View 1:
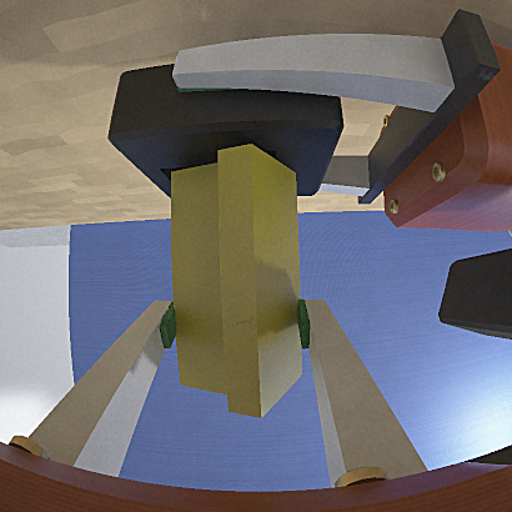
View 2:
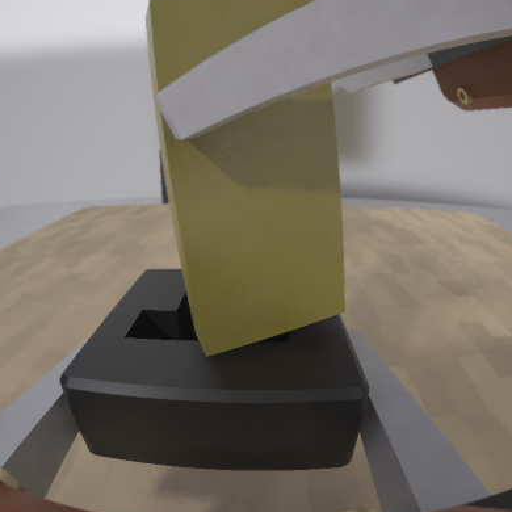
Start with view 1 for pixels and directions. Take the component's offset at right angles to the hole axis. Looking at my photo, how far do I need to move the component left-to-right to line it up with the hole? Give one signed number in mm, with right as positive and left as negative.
-2 mm
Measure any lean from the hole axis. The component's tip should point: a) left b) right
b
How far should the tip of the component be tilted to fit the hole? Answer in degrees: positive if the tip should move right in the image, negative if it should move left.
+2°
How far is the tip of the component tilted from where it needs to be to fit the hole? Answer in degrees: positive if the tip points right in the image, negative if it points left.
-2°
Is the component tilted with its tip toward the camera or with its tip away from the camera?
It's tilted 6° with its tip toward the camera.
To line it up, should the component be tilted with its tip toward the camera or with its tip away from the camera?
Tilt it 6° with its tip away from the camera.
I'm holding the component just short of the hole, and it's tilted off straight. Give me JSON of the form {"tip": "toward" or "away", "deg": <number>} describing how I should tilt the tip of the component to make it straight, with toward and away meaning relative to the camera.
{"tip": "away", "deg": 6}
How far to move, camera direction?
9 mm away from the camera.
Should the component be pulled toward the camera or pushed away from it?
pushed
